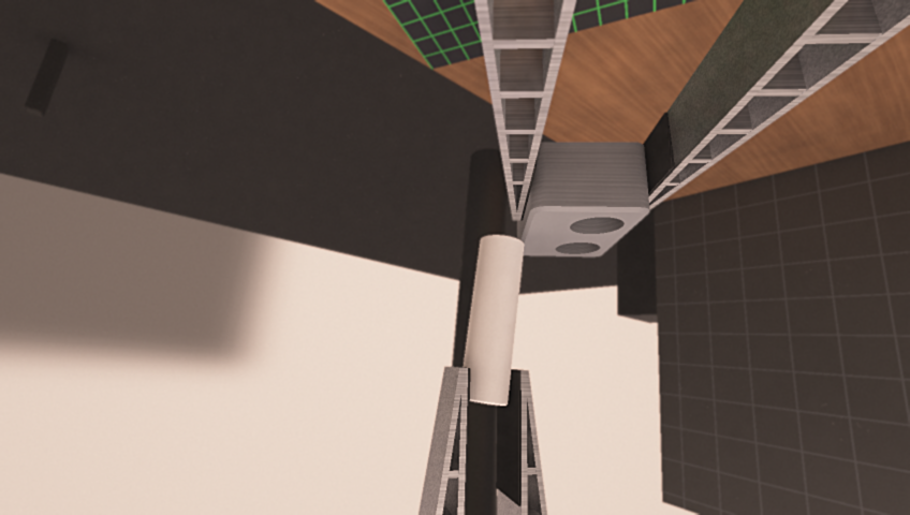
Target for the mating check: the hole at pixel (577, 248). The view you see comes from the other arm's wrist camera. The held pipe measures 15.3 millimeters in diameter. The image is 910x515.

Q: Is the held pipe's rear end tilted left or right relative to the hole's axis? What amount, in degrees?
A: 6 deg left
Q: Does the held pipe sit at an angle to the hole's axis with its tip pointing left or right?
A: right
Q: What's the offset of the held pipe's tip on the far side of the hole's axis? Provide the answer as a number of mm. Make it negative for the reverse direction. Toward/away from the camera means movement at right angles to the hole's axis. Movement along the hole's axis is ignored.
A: -16.8
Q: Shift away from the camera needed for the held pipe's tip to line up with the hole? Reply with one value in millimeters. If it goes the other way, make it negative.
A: 16.8
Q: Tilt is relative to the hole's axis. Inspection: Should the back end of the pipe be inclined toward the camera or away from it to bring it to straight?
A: The back end should be inclined 3° away from the camera.
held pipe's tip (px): [502, 242]
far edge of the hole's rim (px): [575, 254]
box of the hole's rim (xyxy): [555, 242, 600, 254]
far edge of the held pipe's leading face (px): [503, 249]
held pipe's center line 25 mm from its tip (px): [493, 313]
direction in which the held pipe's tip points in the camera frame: [0.15, -0.95, 0.27]
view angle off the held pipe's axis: 71 deg
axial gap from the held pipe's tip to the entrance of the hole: 2.1 mm
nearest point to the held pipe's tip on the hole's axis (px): [577, 254]
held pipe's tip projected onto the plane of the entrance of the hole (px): [502, 237]
